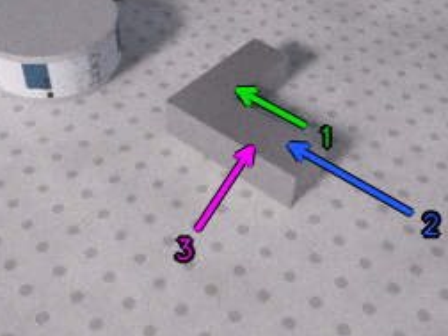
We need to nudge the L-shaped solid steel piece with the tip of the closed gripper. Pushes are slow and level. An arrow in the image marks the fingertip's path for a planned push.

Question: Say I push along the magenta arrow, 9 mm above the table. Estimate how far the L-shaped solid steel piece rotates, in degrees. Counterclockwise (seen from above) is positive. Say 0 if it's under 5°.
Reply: 15
